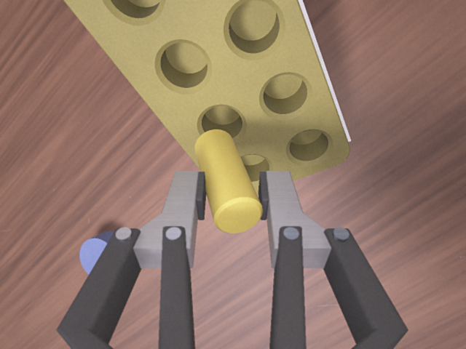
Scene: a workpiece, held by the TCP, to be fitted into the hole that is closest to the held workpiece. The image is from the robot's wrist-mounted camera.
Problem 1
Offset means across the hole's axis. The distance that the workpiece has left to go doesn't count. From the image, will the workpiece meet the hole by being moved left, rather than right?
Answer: No

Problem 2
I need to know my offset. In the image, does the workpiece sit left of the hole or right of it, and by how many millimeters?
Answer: Left of it, 3.2 mm

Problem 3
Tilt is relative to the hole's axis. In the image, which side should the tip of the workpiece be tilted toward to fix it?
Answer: Right

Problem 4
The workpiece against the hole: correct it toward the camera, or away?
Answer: toward the camera

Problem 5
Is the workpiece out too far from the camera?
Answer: Yes

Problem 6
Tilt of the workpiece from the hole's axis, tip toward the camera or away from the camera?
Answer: Away

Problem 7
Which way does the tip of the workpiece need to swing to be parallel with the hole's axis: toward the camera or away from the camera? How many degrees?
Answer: Toward, 3.8°
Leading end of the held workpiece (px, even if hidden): x=213, y=145
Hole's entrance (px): x=221, y=126
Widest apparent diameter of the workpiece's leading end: 34 px
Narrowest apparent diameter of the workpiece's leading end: 28 px
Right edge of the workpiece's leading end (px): x=230, y=144
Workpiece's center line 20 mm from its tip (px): x=223, y=172
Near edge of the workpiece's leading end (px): x=214, y=130
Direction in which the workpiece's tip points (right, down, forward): [-0.24, -0.63, 0.74]
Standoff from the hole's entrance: 10.0 mm
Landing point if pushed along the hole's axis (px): x=214, y=132
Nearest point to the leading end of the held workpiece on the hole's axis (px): x=221, y=138
